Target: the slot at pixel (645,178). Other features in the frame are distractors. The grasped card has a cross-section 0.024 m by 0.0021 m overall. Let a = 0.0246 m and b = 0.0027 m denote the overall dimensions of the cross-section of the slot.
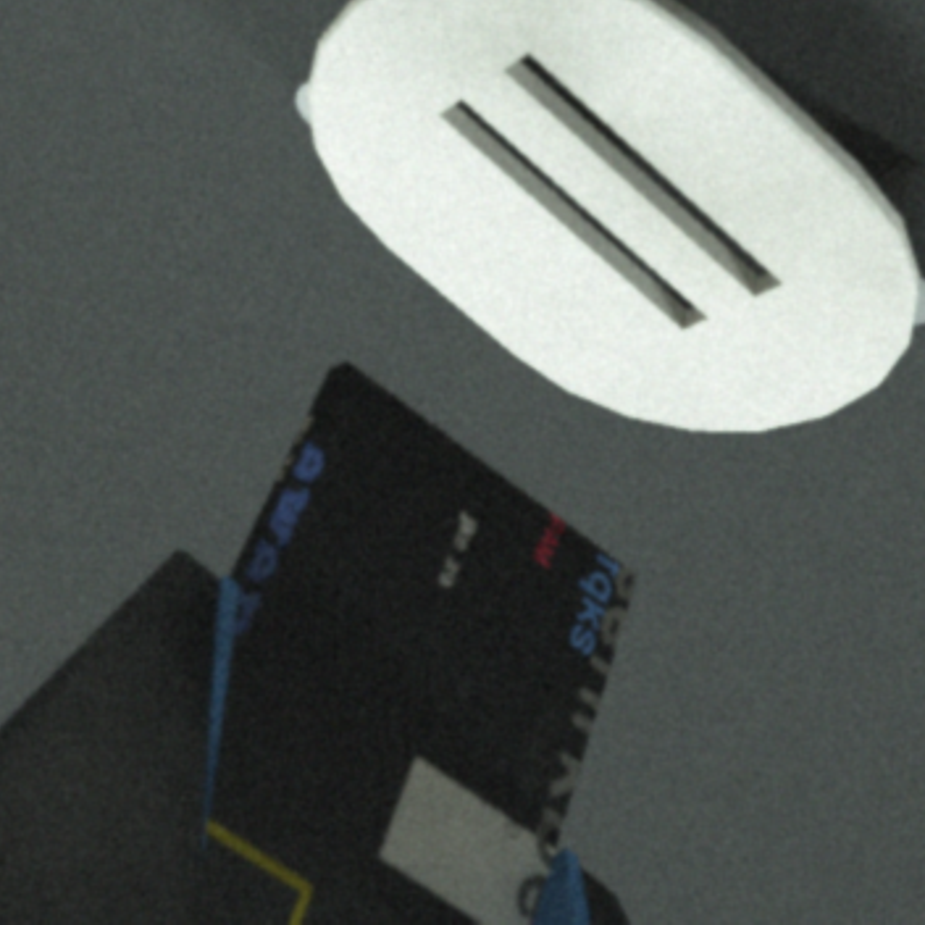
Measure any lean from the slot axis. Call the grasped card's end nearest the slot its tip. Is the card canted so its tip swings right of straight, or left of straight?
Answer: Right
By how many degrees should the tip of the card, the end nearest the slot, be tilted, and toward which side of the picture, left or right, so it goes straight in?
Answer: 3° to the left
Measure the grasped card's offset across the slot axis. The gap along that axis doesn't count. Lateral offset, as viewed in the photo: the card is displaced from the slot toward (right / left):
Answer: Left
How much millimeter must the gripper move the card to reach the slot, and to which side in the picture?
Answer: 3.9 mm to the right
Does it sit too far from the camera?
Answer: Yes.
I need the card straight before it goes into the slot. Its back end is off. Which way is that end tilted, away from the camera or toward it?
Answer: Away from the camera.
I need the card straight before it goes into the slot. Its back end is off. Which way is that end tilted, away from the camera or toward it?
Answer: Away from the camera.
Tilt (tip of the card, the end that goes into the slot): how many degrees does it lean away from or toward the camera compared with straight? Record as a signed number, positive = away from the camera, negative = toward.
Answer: -10°
